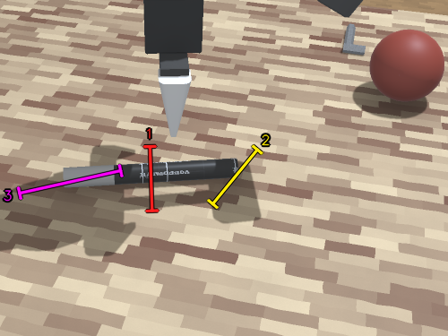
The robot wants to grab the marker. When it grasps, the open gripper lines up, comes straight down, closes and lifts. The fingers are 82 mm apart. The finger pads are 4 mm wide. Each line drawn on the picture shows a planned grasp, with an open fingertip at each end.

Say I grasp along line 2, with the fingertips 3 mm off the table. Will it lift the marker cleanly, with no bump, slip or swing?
No
